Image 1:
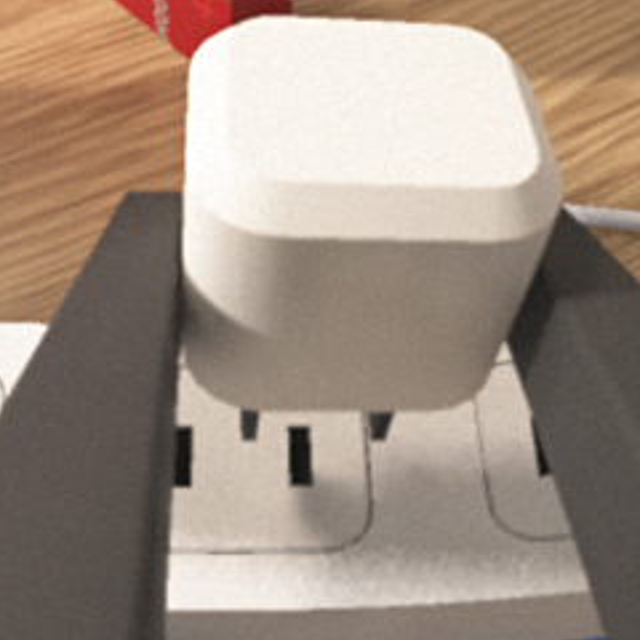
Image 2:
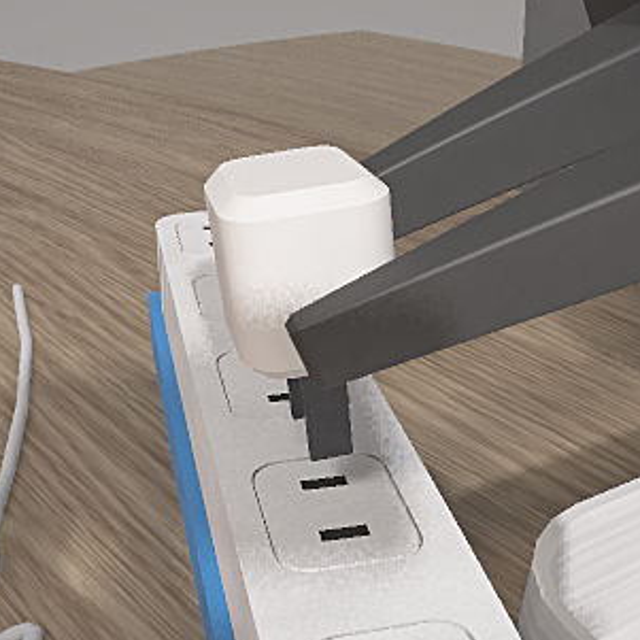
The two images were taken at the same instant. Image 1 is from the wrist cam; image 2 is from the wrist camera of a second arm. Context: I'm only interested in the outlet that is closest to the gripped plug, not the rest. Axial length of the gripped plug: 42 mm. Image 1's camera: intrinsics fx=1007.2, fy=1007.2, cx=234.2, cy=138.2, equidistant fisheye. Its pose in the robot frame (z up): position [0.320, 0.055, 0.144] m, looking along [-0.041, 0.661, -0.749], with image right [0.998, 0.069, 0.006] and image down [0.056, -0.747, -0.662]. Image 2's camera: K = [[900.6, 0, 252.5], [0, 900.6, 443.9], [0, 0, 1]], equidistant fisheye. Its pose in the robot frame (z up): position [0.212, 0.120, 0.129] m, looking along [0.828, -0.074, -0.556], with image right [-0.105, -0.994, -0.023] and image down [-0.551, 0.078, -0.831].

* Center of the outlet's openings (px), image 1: (240, 456)
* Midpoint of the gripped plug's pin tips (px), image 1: (311, 416)
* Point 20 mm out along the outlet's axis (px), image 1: (242, 367)
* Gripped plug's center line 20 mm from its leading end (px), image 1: (338, 292)
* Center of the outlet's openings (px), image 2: (333, 507)
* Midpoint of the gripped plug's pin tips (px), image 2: (321, 435)
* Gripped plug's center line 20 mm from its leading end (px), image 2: (307, 316)
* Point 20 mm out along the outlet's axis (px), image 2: (337, 393)
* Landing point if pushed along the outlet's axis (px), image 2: (320, 481)
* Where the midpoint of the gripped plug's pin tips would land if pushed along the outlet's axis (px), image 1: (305, 451)
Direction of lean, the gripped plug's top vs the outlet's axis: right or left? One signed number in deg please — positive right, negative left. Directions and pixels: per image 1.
2.1
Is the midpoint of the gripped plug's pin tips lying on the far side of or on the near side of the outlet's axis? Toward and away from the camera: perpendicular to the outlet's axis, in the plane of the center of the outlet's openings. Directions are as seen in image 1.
Far side
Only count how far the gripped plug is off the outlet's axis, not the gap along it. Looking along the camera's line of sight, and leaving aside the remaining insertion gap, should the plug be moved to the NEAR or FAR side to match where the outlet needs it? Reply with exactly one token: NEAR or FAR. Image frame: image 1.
NEAR
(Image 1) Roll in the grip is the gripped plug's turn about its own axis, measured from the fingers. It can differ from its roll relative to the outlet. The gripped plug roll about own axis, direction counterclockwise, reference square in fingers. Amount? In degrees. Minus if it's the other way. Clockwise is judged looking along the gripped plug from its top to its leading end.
0.1
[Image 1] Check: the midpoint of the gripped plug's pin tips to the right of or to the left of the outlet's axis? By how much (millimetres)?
7 mm right
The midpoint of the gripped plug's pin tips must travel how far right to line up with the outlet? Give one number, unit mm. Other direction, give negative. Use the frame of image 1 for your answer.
-7
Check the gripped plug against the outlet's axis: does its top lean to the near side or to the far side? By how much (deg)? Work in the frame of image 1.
6.2° to the far side
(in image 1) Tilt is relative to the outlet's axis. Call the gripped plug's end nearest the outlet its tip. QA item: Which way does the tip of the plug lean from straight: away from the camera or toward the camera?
The tip leans 6.2° toward the camera.
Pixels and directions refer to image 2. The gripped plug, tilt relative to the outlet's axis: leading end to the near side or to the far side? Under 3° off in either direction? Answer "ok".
ok
